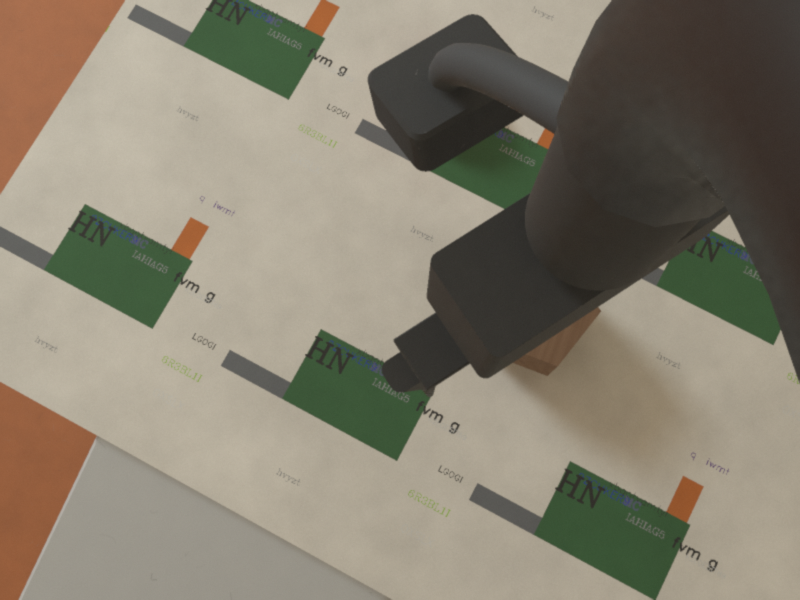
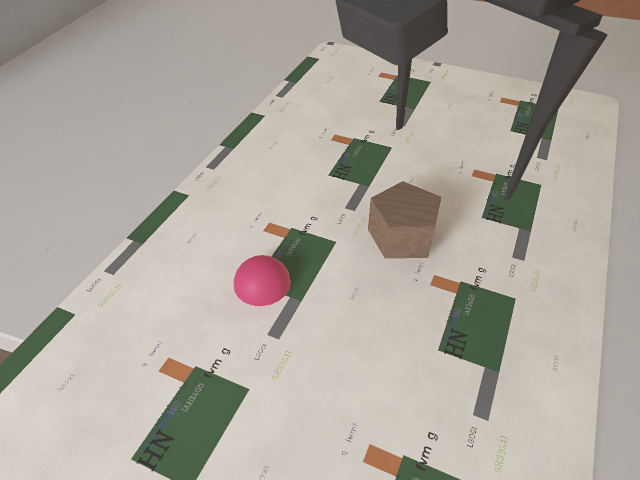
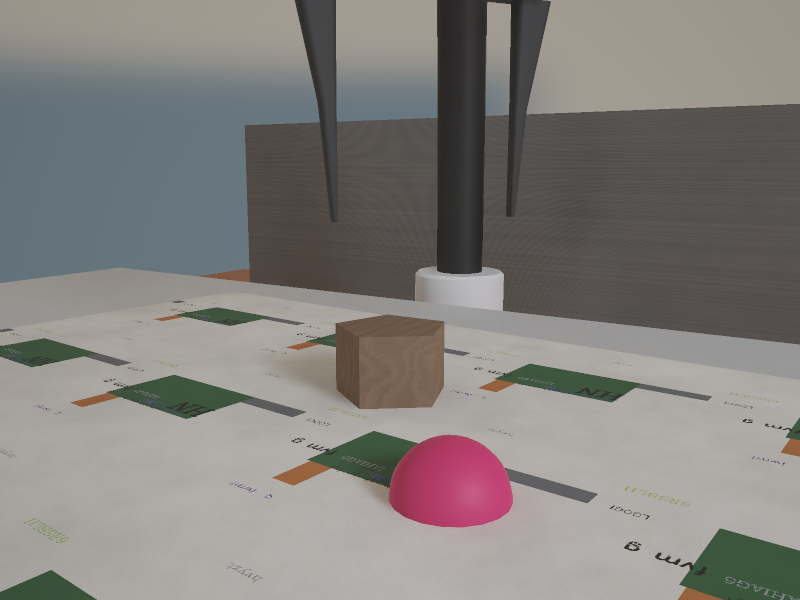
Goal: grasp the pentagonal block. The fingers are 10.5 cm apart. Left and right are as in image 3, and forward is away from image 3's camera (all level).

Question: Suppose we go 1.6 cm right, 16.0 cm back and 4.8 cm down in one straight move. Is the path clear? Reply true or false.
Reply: true
